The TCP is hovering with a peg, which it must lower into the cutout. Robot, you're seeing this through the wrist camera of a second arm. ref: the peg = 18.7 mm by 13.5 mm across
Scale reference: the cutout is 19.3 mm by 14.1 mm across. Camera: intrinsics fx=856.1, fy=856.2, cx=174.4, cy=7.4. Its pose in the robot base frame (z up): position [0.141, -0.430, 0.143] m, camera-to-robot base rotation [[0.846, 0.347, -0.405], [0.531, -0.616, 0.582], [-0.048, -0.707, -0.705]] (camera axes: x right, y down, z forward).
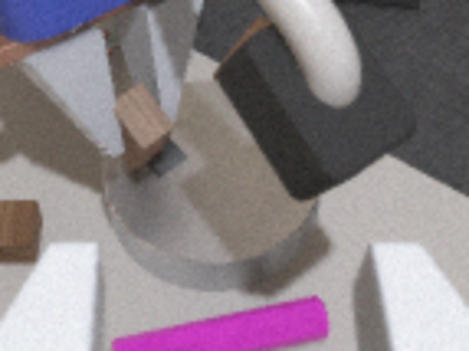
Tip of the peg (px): [132, 140]
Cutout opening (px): [158, 151]
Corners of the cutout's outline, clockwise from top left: [128, 145], [157, 126], [189, 157], [159, 178]
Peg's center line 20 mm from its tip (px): [136, 128]
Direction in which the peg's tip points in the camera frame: [-0.13, 0.36, 0.92]
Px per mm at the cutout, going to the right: 2.6
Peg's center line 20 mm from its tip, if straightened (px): [127, 106]
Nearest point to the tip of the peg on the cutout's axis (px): [156, 136]
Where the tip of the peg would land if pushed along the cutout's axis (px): [134, 155]
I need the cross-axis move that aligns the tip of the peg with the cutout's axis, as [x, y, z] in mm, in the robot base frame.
[6.9, 6.3, 0.0]
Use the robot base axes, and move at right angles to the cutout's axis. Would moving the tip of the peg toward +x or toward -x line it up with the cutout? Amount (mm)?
7 mm +x
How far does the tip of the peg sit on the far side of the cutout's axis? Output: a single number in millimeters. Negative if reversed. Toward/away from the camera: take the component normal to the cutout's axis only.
-1
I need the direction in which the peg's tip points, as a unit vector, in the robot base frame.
[-0.36, 0.25, -0.90]
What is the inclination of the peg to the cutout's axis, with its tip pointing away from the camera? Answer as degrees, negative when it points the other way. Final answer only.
25
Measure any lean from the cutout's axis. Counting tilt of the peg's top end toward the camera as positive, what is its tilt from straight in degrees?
25°
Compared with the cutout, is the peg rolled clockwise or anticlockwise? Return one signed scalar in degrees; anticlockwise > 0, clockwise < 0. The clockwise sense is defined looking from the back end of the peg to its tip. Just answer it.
0
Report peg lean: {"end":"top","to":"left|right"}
{"end":"top","to":"right"}
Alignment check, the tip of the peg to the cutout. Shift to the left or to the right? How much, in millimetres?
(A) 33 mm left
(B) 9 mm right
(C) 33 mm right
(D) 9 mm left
B
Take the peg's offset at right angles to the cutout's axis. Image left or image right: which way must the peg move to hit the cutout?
Image right
